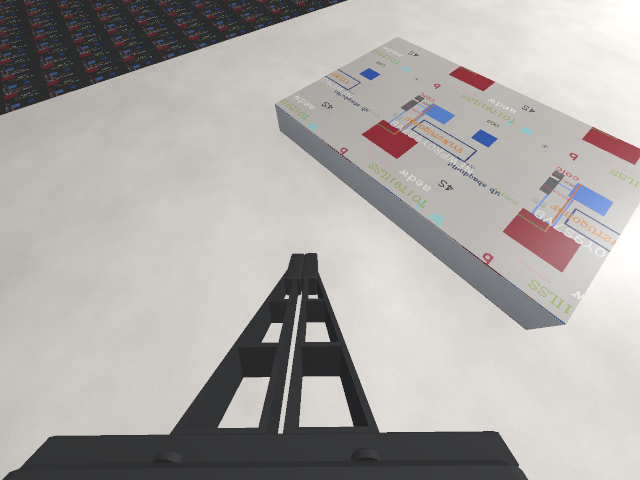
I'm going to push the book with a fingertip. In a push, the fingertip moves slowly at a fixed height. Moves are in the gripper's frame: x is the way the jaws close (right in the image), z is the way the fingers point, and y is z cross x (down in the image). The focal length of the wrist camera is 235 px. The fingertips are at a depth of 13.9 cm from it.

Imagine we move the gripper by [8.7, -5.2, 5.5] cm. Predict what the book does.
It slides along with almost no turn.
